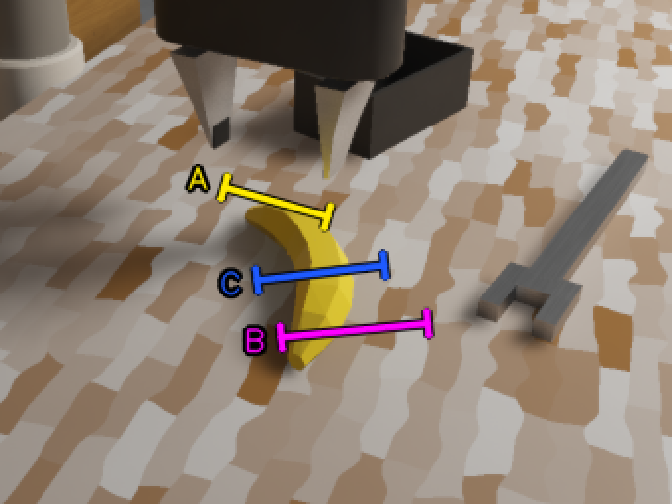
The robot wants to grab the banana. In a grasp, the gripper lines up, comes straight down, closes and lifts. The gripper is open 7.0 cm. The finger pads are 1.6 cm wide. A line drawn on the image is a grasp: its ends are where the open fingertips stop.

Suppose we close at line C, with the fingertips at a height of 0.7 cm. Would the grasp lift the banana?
Yes
